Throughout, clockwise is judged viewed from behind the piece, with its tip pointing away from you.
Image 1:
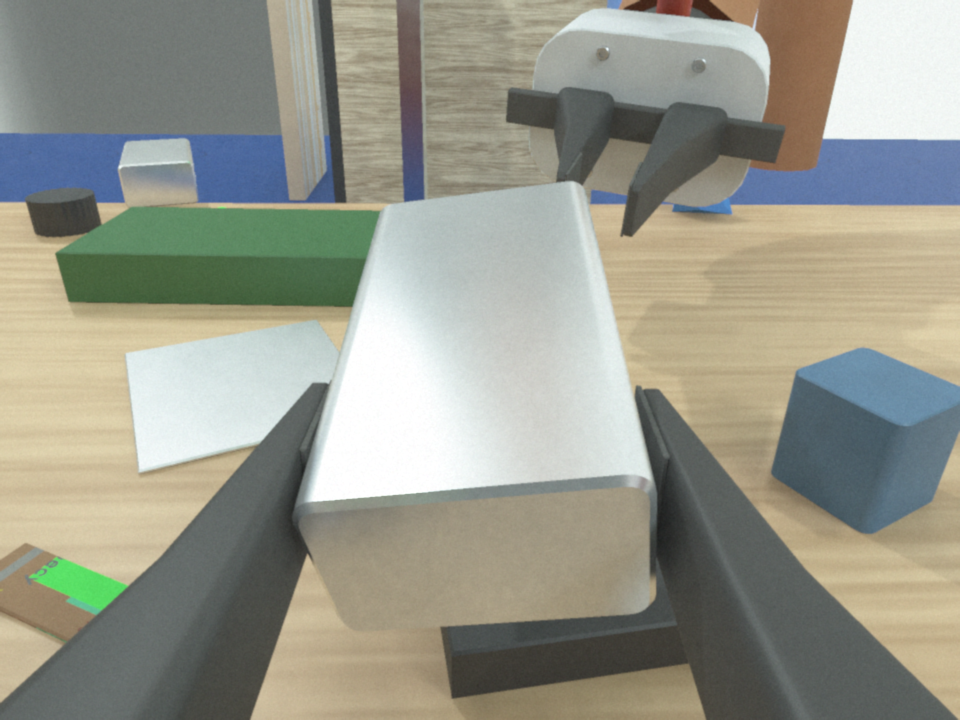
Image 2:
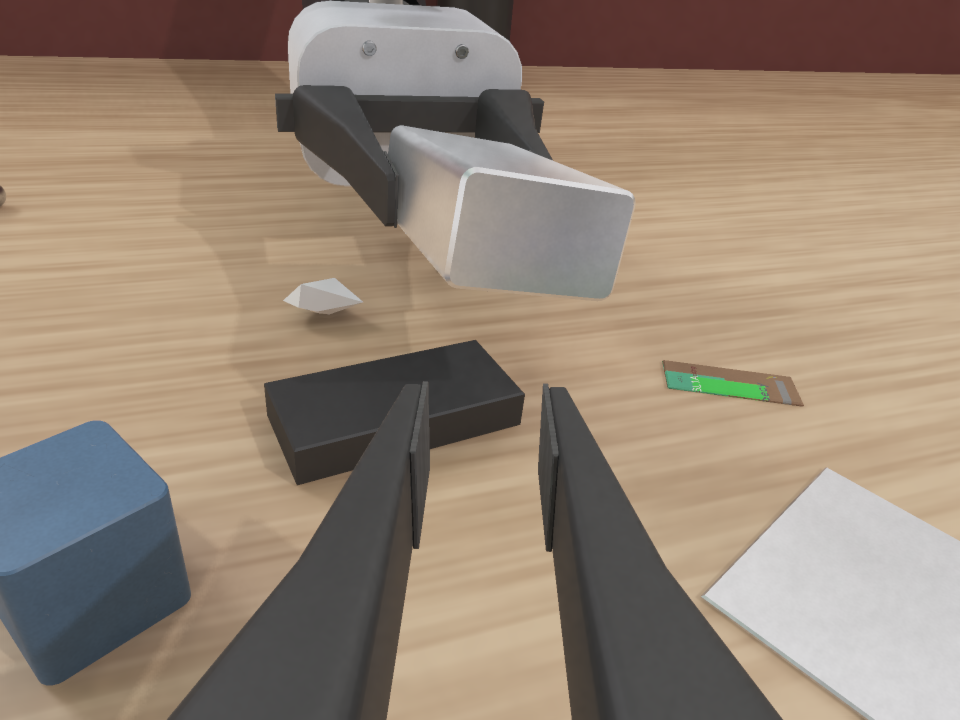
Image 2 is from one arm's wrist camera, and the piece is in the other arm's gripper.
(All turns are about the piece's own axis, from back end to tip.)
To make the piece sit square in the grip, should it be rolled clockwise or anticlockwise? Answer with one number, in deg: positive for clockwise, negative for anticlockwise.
9
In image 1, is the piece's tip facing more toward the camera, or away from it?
Away
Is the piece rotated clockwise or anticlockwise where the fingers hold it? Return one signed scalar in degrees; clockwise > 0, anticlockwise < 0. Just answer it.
-9
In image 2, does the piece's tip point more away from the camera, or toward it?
Toward
